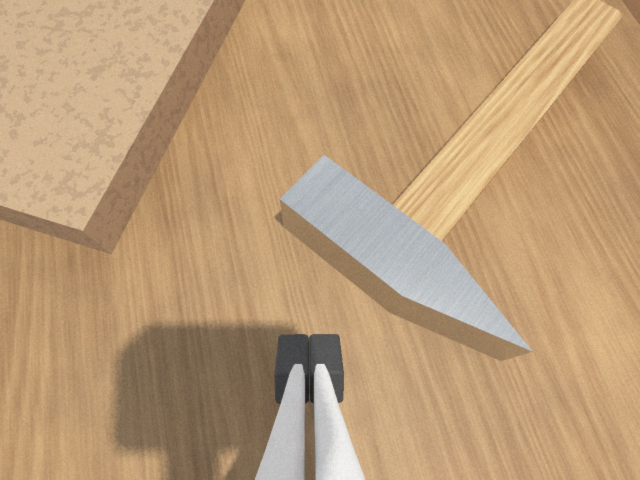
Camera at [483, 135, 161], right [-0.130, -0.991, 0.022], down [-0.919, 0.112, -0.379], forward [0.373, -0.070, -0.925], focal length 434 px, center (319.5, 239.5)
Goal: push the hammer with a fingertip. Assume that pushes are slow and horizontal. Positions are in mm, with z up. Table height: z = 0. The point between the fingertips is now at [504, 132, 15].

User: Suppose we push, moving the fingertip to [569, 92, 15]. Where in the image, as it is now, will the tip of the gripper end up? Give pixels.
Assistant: [393, 167]

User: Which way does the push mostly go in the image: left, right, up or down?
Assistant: up

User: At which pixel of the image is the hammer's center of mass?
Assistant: [395, 237]

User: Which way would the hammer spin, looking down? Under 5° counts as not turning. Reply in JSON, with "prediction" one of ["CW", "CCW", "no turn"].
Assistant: {"prediction": "CW"}

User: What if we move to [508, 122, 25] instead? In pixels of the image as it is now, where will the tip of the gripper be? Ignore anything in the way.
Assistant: [340, 327]
